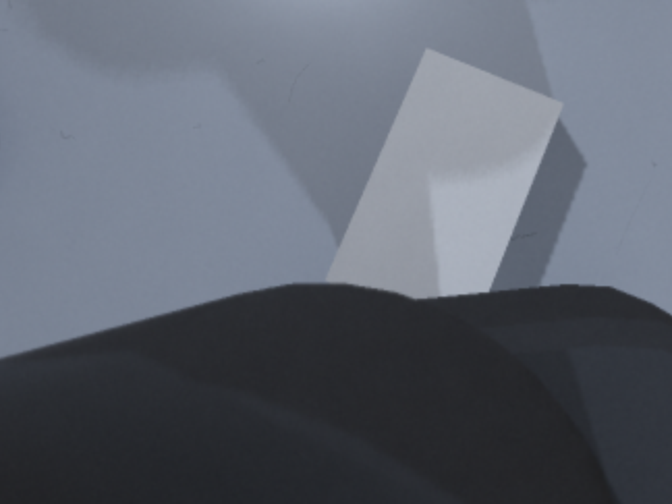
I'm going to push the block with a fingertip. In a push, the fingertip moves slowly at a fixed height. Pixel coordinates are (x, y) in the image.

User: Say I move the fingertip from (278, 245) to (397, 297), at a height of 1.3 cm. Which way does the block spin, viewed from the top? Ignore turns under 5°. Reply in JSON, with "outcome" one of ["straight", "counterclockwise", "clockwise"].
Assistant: {"outcome": "counterclockwise"}
